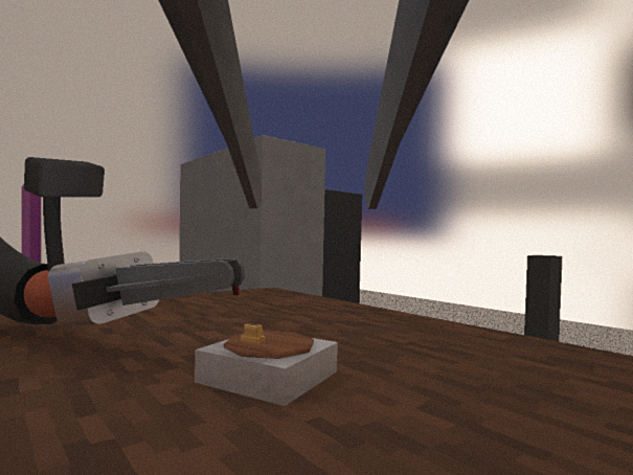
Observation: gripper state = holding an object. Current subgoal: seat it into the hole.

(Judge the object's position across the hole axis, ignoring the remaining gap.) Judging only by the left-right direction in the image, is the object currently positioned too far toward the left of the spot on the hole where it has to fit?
Yes

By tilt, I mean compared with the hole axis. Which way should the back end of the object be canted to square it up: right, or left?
It should be canted right.
